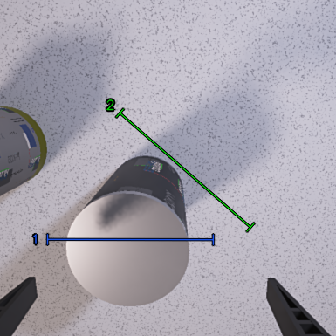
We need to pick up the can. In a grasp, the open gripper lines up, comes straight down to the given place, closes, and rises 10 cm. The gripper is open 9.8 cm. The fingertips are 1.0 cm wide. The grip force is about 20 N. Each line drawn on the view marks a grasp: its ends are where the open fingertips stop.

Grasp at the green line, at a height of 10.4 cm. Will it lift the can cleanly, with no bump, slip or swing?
No.
